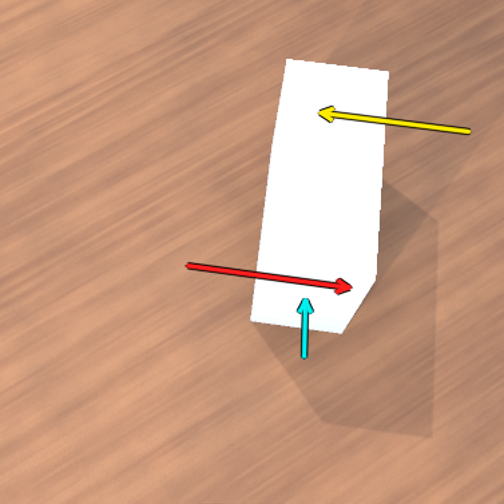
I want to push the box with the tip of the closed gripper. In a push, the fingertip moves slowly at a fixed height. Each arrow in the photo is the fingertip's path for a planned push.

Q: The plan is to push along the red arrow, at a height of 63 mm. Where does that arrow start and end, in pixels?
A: From (188, 265) to (348, 287)

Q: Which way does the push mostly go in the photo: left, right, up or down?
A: right

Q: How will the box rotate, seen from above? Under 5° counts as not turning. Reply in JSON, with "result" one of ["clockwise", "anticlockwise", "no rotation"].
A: {"result": "anticlockwise"}
